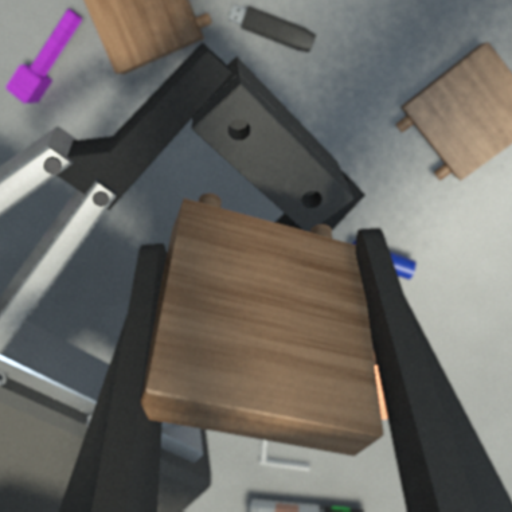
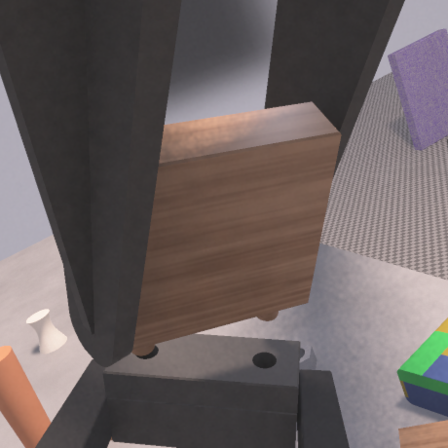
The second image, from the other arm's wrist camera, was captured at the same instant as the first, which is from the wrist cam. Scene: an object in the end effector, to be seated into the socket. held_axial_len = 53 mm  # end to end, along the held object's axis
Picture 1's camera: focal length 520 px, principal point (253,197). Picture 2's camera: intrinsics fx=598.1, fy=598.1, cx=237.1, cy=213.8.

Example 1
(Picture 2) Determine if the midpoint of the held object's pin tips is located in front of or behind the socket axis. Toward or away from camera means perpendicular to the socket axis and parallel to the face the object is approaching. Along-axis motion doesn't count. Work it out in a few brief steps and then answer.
Picture 2: leading end at (206,329), socket at (204,355)
Picture 1: leading end at (266,215), socket at (277,166)
Let g be the gap along the axis, d the offset away from picture 2's camera, and s the offset to the right in picture 2
s ≈ 0.5 mm
In picture 2 it looks 5.7 mm out along the axis: 0.76 g + 0.65 d = 5.7
In picture 1 it looks 11.4 mm out along the axis: 0.49 g - 0.57 d + 0.66 s = 11.4
Solving: g = 13.9 mm, d = -7.5 mm
Final answer: In front
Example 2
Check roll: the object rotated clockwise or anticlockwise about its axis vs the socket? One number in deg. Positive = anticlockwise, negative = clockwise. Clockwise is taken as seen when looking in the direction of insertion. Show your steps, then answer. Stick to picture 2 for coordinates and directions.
Across its leading end, its midline runs from (129,350) to (276,310)
Matched to the socket, that would run from (130,319) to (283,340)
So it's rolled about 28° anticlockwise
Final answer: 28
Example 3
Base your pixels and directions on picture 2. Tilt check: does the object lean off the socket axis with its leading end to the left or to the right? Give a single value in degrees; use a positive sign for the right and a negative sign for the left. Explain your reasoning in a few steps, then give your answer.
Leading end at (206,329)
50 mm back along its center line: (211,147)
If it were straight, that would be at (197,117)
The difference has a component of 11.8 px to the right
At about 5.53 px/mm, that's 11.8 / 5.53 = 2.1 mm
Its back end leans asin(2.1 / 50) = 2° that way, so its leading end points to the left
Final answer: -2
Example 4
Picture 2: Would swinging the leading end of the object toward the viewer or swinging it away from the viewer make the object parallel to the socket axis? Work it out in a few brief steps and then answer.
If it were straight, the object would be seen about 52° from end-on
It's seen about 38° from end-on
Its back end leans 52 - 38 = 14° toward the viewer, so its leading end points away from the viewer
Final answer: Toward
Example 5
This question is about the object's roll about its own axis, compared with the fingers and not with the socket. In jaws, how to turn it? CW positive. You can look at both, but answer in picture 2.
-23°
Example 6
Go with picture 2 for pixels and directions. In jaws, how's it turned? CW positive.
+23°
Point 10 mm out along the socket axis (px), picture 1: (281,185)
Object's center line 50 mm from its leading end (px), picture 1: (260,412)
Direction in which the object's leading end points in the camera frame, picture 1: [0.04, -0.70, 0.71]
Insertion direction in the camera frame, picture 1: [-0.07, -0.53, 0.85]
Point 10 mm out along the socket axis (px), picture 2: (203,323)
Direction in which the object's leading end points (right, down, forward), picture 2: [-0.05, 0.75, 0.65]
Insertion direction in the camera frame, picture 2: [0.01, 0.89, 0.46]
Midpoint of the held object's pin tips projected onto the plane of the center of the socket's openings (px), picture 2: (207,376)
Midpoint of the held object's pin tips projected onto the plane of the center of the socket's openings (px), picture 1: (262,187)
